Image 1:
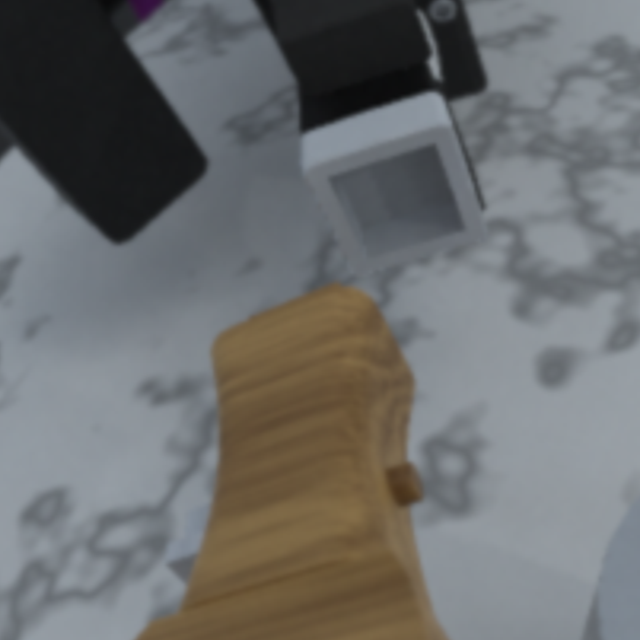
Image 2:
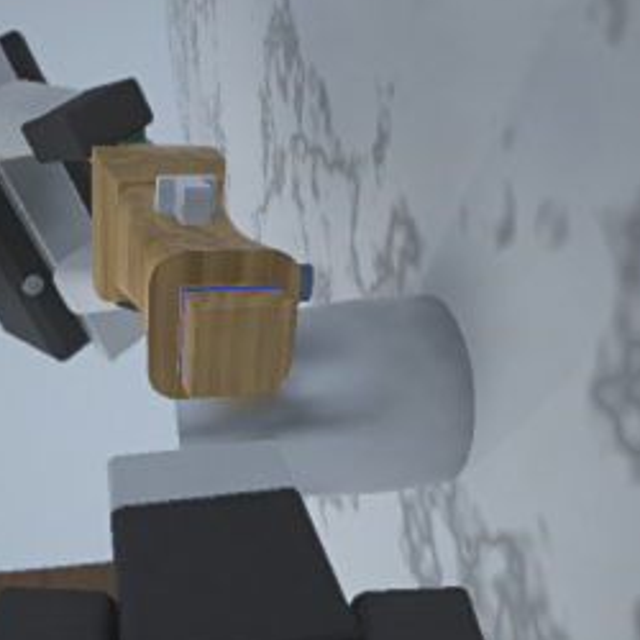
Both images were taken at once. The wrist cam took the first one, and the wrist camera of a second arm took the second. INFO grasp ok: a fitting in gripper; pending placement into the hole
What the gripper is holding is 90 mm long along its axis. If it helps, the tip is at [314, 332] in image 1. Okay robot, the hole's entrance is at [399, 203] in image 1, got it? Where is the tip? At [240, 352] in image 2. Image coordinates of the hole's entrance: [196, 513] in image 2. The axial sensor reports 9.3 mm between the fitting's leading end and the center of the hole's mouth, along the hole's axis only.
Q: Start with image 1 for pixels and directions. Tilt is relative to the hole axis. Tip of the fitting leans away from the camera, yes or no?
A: Yes
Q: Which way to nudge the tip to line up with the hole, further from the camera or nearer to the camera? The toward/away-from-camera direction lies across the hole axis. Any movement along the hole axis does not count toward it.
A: nearer
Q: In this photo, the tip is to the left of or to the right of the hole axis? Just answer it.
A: left
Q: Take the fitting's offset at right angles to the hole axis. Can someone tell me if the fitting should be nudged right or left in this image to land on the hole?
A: It should be nudged right.
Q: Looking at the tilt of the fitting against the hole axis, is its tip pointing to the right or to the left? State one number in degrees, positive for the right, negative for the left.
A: 1
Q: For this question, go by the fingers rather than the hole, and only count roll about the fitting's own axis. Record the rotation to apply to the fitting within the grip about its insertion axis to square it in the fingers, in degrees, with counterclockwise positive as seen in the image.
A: -26°
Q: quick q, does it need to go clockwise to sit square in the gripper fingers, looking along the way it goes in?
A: yes
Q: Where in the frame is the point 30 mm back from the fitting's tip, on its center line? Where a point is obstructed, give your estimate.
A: [314, 550]
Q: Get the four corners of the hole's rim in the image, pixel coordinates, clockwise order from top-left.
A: [327, 177], [435, 143], [466, 230], [365, 260]
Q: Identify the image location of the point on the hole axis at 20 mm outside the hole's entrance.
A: [422, 319]
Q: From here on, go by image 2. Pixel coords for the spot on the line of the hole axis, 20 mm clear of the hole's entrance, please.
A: [172, 409]
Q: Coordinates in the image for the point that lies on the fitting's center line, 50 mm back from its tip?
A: [156, 222]
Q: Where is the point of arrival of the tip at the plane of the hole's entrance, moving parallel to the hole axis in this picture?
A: [261, 397]
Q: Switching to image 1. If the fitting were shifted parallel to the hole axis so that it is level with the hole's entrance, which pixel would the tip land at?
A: [312, 281]
